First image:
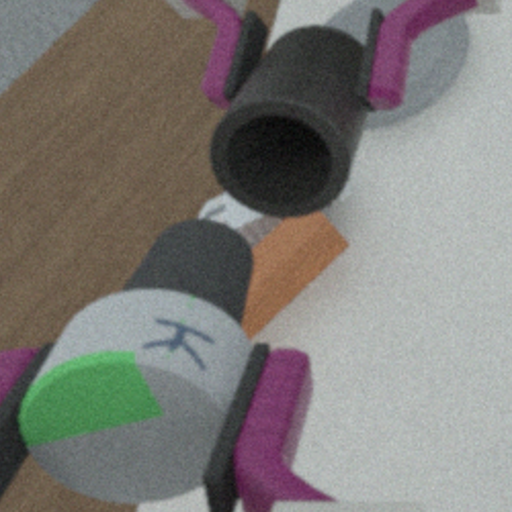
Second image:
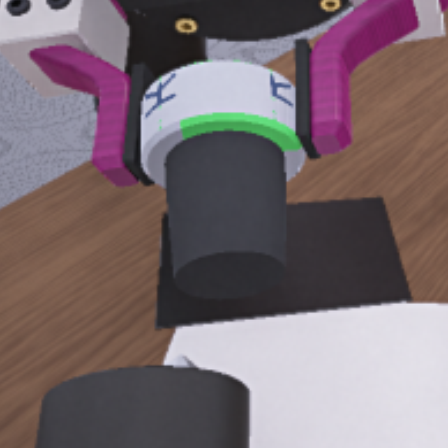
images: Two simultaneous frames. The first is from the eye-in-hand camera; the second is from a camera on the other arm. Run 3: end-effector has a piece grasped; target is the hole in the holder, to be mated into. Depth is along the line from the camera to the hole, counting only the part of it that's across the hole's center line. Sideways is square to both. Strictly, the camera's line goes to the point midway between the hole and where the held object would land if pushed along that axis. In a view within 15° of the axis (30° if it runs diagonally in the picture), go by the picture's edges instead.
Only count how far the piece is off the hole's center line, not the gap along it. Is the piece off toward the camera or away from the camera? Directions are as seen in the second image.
away from the camera

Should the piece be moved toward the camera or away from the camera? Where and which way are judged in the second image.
toward the camera

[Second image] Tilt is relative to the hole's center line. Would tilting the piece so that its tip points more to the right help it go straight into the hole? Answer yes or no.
no

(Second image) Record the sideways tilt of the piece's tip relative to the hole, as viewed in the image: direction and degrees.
Right, 4°
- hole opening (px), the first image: (279, 161)
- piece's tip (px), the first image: (203, 259)
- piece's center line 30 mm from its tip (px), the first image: (145, 395)
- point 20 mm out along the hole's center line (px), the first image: (250, 221)
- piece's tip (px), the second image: (230, 276)
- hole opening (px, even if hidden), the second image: (150, 397)
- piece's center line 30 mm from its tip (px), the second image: (224, 133)
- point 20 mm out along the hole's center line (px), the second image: (160, 275)
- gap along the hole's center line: 21.5 mm
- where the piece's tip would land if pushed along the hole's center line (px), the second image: (226, 400)
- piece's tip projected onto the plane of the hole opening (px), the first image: (240, 191)
